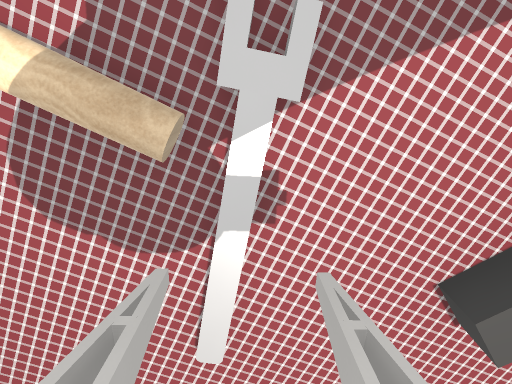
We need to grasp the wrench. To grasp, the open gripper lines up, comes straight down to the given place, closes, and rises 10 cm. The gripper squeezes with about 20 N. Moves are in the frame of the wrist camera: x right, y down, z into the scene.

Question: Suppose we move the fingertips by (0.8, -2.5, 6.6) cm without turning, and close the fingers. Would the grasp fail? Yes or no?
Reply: No

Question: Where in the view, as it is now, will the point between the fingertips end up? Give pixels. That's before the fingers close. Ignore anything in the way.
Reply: (261, 205)
